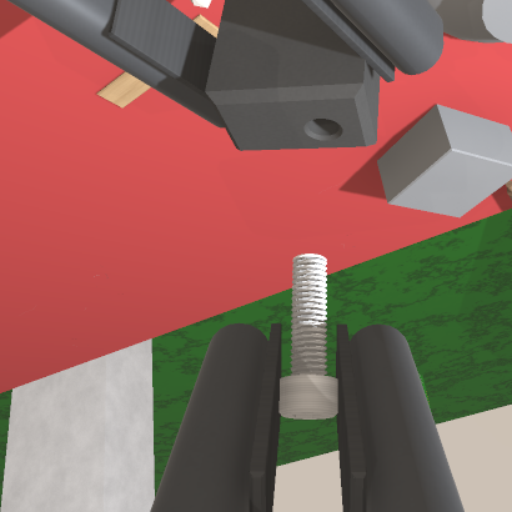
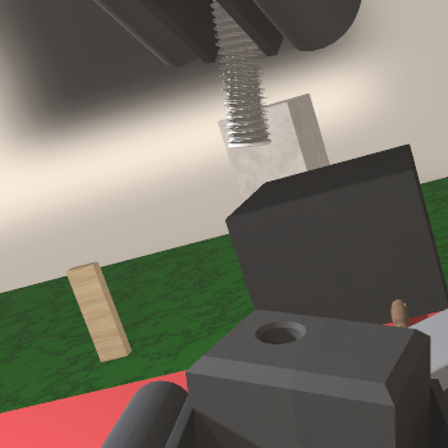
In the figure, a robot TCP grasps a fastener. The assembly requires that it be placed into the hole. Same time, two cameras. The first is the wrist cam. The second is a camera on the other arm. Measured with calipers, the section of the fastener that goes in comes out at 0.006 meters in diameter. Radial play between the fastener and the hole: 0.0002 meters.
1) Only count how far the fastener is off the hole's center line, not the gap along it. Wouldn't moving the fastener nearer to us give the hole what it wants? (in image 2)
No
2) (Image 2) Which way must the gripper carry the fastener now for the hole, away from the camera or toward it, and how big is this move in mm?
Away from the camera, 3 mm.
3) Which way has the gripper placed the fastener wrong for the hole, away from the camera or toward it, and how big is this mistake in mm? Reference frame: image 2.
Toward the camera, 3 mm.
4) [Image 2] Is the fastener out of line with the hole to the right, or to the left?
left
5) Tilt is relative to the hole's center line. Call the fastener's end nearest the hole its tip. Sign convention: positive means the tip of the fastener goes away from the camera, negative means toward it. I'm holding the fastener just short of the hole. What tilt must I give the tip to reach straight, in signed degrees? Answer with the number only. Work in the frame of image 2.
5
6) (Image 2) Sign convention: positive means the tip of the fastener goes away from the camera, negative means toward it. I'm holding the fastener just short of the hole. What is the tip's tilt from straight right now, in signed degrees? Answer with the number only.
-5
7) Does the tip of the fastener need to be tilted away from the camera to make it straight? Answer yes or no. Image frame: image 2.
yes
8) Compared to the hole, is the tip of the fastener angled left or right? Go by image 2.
Right.
